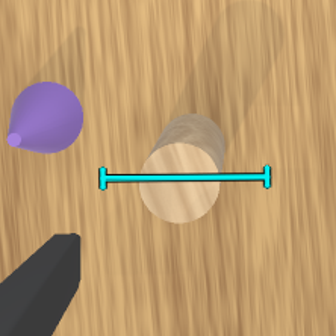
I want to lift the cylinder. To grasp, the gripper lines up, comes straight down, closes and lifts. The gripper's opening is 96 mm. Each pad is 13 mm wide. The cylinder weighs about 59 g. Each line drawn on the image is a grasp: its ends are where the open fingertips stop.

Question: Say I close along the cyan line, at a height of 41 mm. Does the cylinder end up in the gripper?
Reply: Yes
